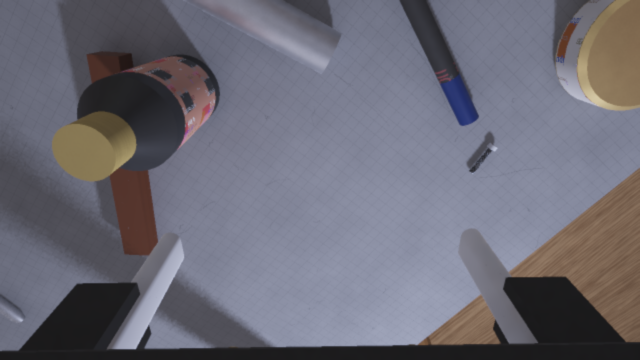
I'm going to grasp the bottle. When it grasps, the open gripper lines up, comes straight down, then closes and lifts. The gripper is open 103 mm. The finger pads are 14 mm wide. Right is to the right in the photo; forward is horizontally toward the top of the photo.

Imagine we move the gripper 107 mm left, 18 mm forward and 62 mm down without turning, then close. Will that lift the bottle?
Yes

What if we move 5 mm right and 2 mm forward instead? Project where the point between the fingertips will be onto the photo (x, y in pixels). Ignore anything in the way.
[334, 238]

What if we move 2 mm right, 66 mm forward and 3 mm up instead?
[327, 59]
